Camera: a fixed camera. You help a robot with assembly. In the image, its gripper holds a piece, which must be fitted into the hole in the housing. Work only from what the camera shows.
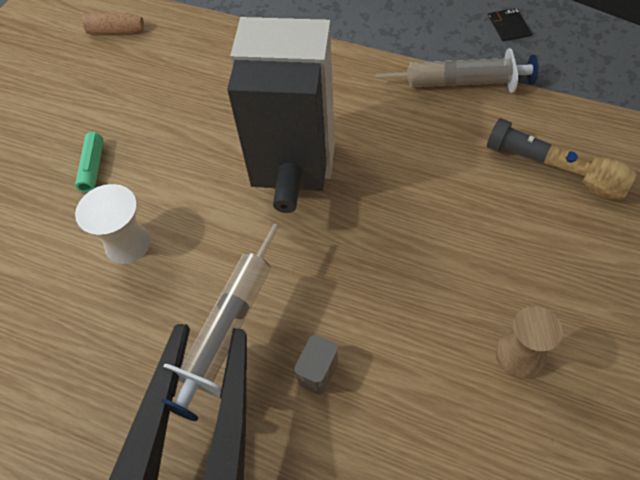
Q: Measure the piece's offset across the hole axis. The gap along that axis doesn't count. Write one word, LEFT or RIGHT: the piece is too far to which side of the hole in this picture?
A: LEFT

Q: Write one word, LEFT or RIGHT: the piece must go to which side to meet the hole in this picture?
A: RIGHT

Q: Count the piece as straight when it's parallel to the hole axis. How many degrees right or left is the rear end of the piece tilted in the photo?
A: 16° left.

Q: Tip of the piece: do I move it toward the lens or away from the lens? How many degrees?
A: Away from the lens, 3°

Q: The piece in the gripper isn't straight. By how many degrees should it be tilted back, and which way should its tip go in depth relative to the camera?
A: 3°, tip away from the camera
